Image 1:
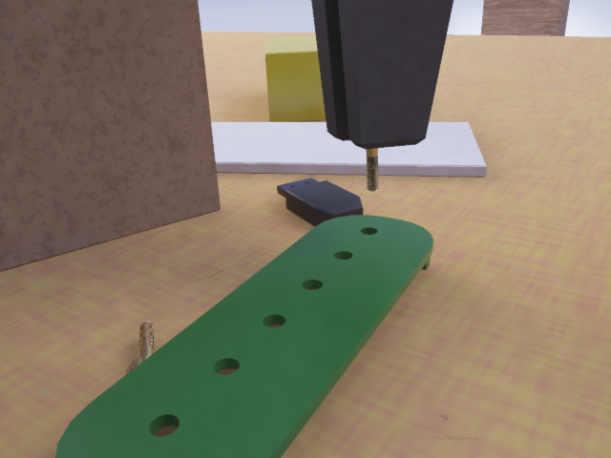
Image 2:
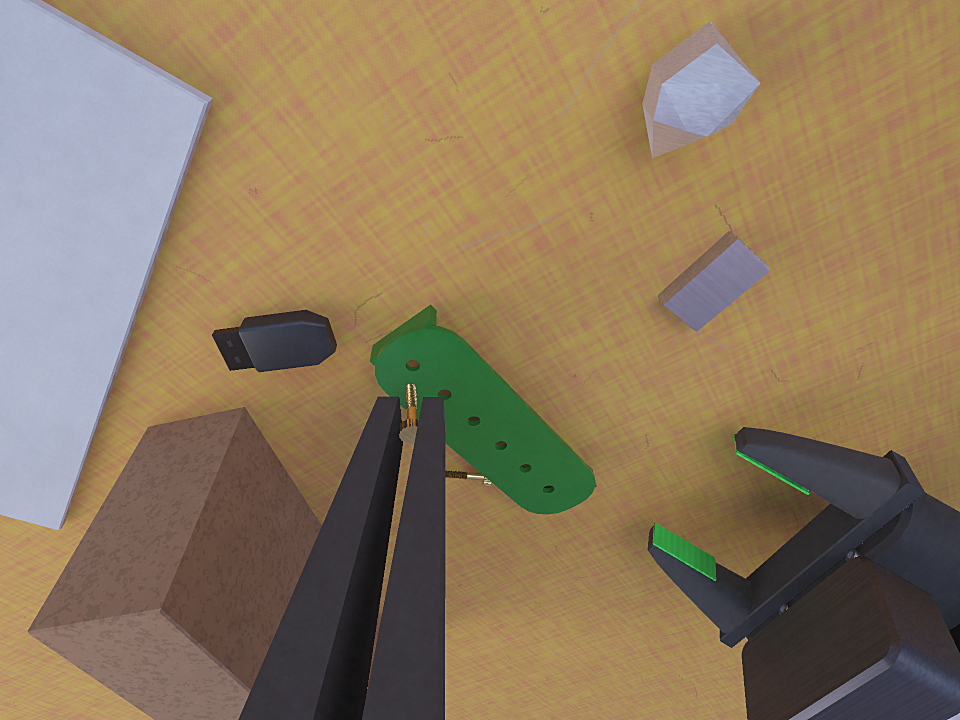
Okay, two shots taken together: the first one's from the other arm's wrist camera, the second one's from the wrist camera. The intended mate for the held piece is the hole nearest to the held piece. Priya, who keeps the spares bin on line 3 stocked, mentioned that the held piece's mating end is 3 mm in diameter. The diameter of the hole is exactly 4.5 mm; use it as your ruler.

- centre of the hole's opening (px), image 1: (368, 230)
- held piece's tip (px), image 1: (372, 189)
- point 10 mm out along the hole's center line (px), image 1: (369, 194)
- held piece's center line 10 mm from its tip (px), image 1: (371, 151)
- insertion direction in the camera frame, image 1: [0.04, 0.91, 0.41]
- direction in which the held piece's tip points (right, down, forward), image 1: [0.08, 0.87, 0.48]
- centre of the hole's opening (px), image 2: (412, 365)
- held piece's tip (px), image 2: (410, 386)
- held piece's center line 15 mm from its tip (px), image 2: (412, 425)
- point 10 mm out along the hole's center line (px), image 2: (411, 386)
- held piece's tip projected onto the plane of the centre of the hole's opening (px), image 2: (412, 363)
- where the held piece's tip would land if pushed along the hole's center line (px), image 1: (372, 230)

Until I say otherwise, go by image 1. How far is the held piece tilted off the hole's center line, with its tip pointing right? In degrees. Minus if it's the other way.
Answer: +2

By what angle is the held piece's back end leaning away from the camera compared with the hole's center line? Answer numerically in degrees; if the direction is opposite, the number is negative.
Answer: -5

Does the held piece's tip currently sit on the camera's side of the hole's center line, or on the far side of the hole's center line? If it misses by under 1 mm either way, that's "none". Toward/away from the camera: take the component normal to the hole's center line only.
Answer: none

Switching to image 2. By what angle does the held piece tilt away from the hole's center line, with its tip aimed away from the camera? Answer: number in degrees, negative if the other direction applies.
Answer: -4

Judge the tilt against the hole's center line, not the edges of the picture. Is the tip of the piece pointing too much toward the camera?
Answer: Yes
